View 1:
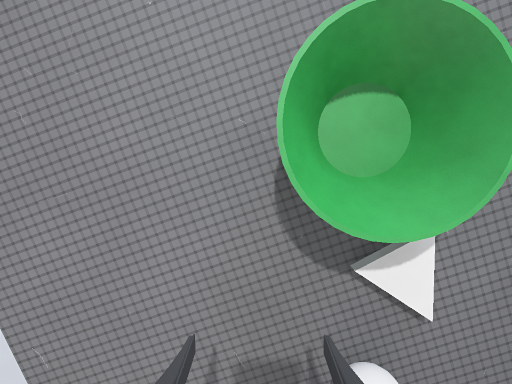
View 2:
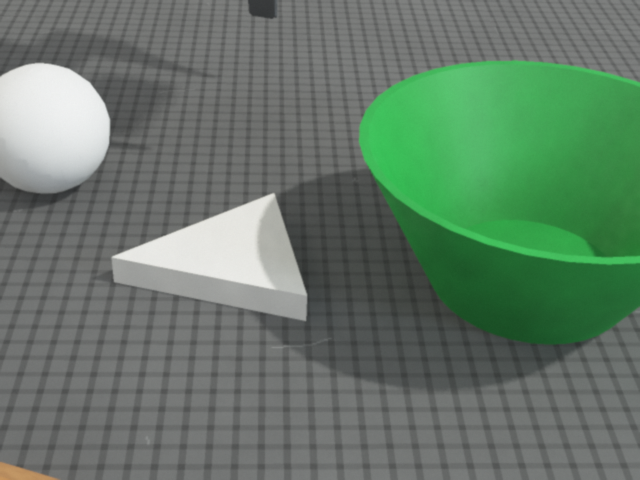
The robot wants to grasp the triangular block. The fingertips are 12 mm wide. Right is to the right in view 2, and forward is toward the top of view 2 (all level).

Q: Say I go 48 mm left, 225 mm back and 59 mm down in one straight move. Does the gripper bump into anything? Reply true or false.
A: false
